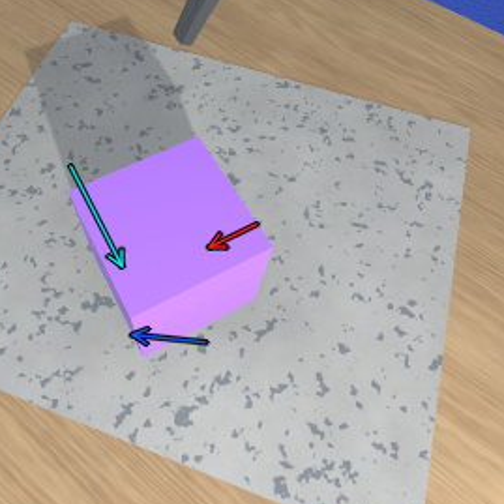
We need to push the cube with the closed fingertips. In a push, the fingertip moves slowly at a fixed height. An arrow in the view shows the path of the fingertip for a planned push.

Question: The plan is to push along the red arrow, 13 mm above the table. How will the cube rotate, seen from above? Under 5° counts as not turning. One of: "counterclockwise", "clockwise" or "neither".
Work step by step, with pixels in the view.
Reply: The push goes from (257, 224) to (209, 247).
In the view, it goes mostly left.
The center of mass is at (169, 250). Projected to the push's height, it's at (170, 265).
The push's line passes through the center of mass.
Pushing left, through the center of mass, slides it with almost no turn.
Answer: neither
